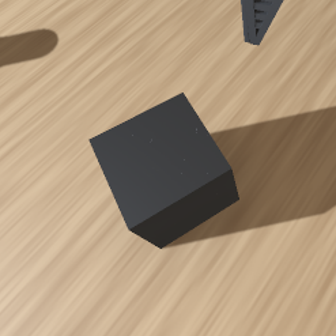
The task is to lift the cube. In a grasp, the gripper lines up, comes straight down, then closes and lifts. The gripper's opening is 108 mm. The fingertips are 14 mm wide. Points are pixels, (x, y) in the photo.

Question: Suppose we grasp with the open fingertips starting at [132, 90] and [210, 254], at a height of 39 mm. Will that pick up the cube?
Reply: Yes.
